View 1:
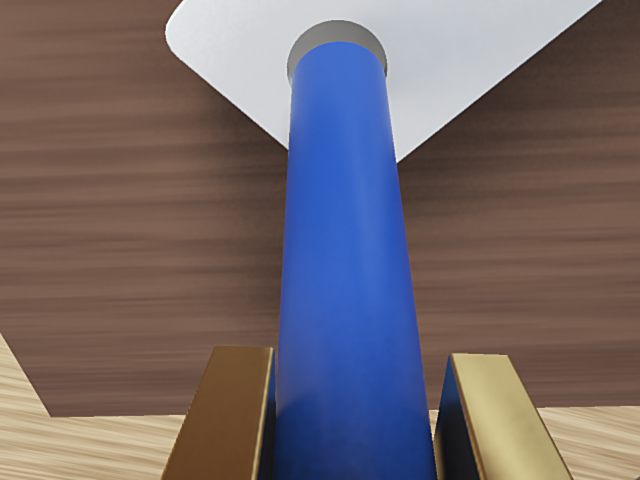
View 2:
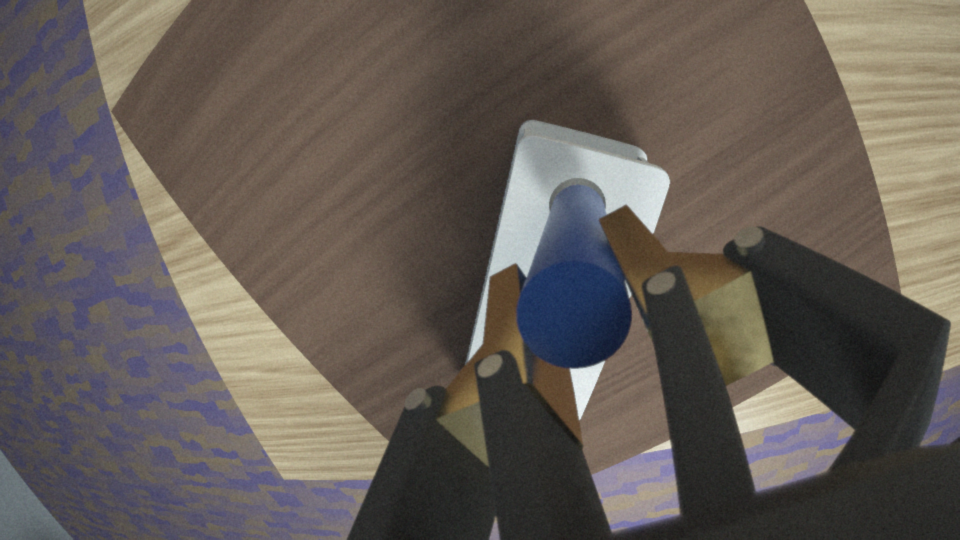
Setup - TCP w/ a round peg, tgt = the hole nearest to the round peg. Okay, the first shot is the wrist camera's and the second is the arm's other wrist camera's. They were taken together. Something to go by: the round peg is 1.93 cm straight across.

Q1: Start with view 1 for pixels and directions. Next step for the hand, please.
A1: Swing the round peg's rear end 10° to the near side, pivoting on its tip. Then guide it straight in.
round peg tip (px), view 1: (338, 84)
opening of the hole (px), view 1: (337, 70)
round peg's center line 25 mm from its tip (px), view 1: (341, 165)
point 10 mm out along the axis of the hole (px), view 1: (337, 91)
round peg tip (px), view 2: (578, 211)
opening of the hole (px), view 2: (577, 205)
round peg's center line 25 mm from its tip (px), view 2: (577, 224)
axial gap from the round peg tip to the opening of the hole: 6.3 mm
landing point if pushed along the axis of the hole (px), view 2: (576, 205)
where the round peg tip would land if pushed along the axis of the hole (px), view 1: (338, 71)
